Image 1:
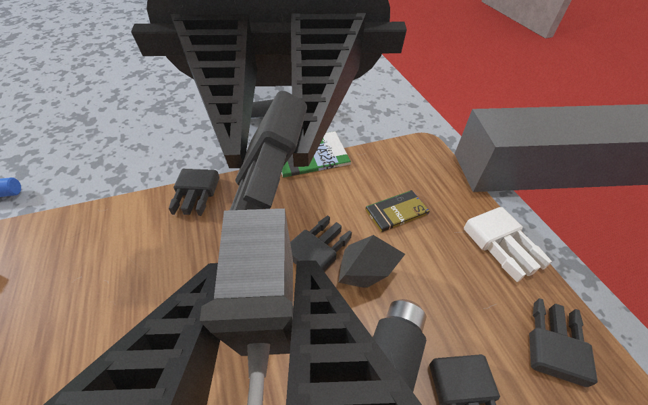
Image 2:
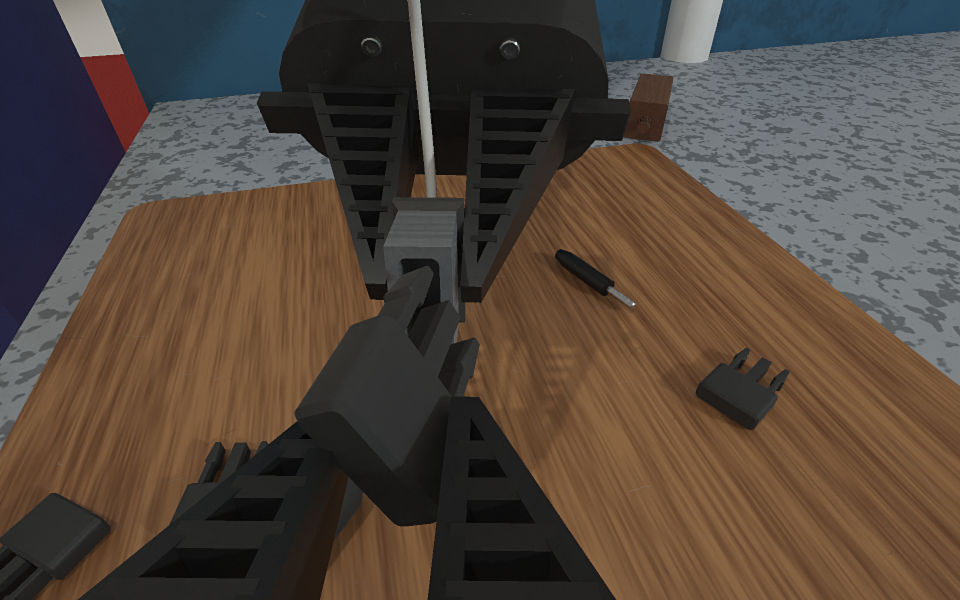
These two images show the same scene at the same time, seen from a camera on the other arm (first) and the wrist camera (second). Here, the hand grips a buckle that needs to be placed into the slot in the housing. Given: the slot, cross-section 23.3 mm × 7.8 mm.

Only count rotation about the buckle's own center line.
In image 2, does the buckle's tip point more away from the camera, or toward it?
away
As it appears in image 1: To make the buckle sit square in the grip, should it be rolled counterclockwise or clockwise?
counterclockwise
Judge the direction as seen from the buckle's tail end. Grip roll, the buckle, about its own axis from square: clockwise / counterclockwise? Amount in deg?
counterclockwise, 29°
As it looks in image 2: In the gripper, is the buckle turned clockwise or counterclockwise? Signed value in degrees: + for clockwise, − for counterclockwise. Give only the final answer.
-29
